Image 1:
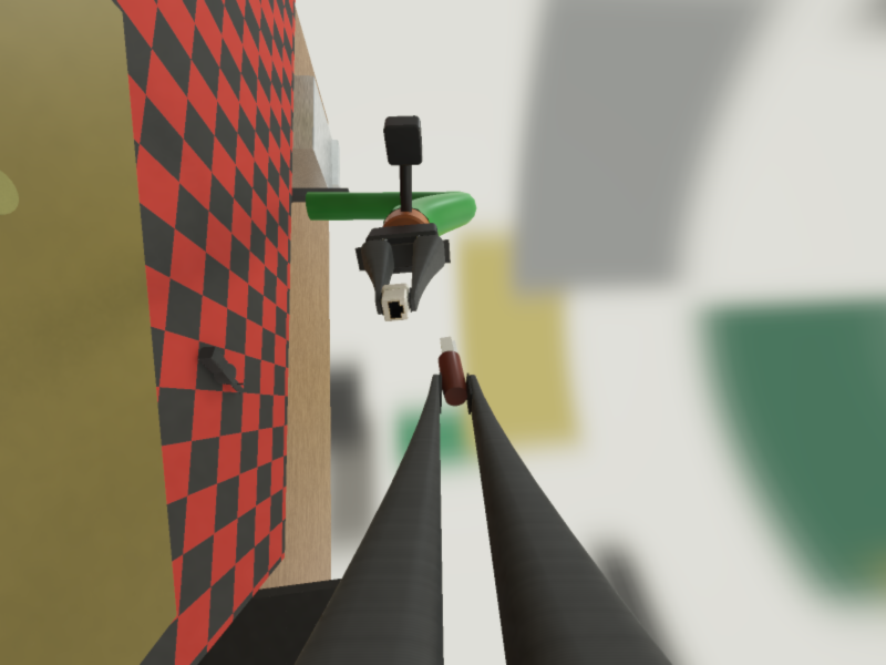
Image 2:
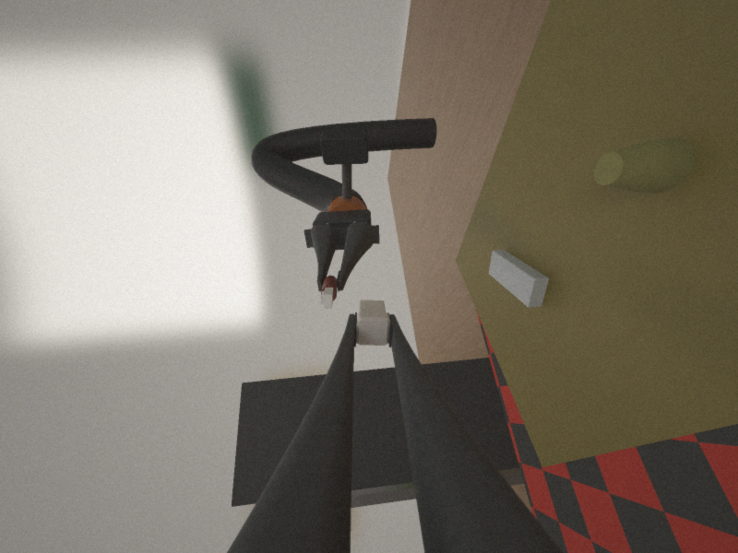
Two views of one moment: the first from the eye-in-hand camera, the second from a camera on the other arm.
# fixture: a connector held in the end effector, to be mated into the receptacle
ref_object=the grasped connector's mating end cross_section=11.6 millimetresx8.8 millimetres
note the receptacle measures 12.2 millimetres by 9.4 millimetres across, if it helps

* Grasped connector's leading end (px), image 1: x=446, y=344
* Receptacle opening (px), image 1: x=394, y=310
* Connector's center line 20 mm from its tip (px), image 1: x=450, y=366
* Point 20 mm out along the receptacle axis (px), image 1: x=392, y=324
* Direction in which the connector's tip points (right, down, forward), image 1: [-0.10, -0.55, 0.83]
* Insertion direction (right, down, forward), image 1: [-0.06, -0.48, 0.87]
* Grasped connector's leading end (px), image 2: x=327, y=301
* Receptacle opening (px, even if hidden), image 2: x=371, y=310
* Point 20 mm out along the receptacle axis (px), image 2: x=370, y=296
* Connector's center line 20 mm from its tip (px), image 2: x=329, y=291
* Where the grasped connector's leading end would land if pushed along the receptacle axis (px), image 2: x=323, y=325
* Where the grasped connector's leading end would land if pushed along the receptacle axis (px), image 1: x=443, y=320

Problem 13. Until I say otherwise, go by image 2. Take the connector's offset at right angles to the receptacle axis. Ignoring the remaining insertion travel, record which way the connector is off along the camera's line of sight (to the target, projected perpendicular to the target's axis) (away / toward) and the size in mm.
Away, 13 mm

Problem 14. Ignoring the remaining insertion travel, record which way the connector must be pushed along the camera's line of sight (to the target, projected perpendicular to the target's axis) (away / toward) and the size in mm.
Toward, 13 mm

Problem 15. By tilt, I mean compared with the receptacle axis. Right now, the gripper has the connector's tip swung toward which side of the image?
Right

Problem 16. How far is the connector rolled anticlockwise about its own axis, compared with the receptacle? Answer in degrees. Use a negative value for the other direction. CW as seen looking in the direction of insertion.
2

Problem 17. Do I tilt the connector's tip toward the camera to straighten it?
No.

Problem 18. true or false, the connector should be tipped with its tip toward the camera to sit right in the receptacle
false
